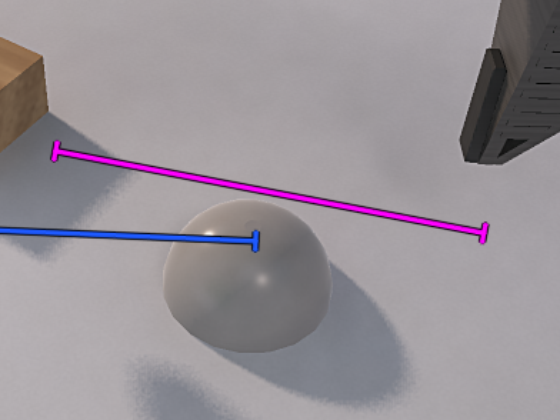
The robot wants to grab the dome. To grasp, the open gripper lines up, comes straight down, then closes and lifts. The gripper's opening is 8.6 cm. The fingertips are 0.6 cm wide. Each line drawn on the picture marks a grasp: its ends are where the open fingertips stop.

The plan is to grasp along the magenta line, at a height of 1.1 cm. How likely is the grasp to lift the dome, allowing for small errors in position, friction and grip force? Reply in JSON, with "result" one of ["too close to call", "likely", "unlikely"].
{"result": "unlikely"}
